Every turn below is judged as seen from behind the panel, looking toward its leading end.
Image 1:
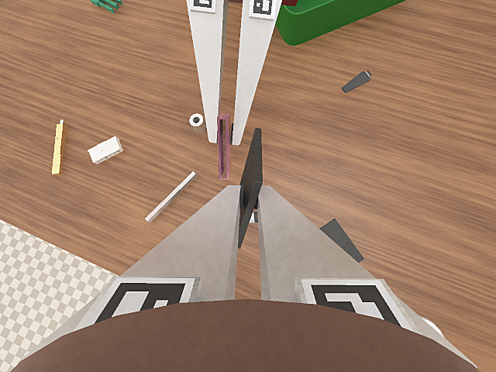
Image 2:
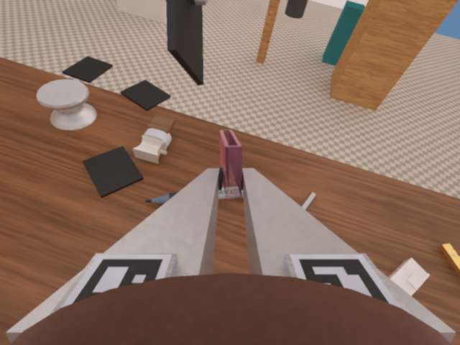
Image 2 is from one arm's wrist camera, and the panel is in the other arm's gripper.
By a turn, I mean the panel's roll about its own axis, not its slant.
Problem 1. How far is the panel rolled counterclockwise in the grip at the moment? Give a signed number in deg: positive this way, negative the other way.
-13
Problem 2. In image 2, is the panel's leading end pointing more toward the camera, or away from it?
Toward
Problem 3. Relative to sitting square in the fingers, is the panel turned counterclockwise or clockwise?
Clockwise
